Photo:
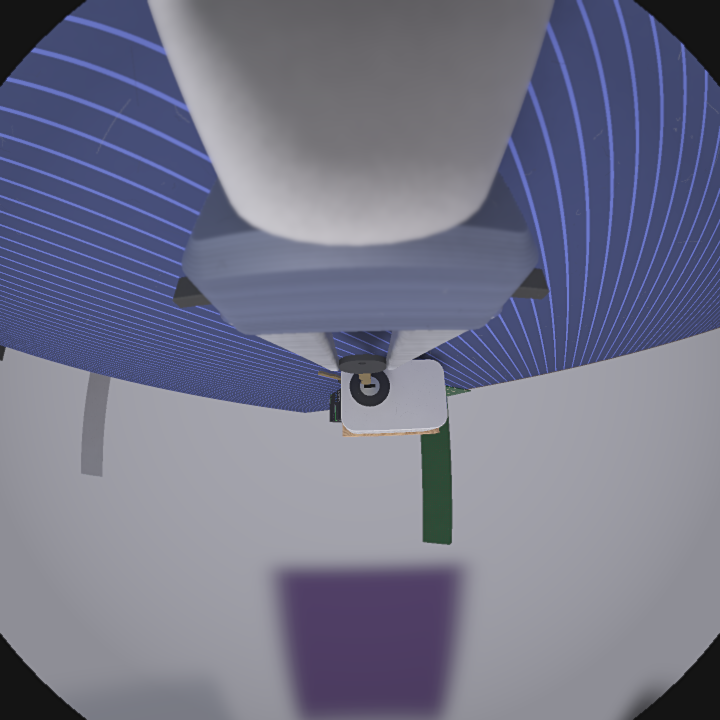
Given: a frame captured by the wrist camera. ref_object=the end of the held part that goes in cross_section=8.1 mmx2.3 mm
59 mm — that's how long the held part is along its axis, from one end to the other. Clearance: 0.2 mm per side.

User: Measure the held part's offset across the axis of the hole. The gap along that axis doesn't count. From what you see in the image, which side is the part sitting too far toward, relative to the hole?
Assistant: The left
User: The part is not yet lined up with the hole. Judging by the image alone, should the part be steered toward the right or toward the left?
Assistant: Toward the right
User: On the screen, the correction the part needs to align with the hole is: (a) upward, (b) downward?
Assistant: (b) downward
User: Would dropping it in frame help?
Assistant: Yes
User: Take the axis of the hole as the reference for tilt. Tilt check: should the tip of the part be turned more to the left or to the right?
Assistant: left
